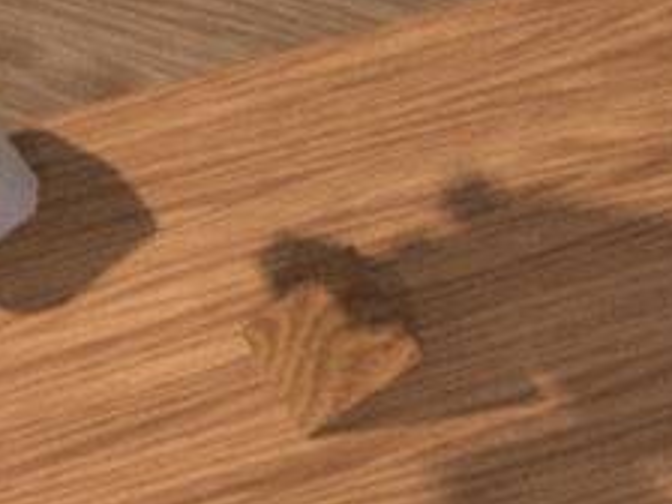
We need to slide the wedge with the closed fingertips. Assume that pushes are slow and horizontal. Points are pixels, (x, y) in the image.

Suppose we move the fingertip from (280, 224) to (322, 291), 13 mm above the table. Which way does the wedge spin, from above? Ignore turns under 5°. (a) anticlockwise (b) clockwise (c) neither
c
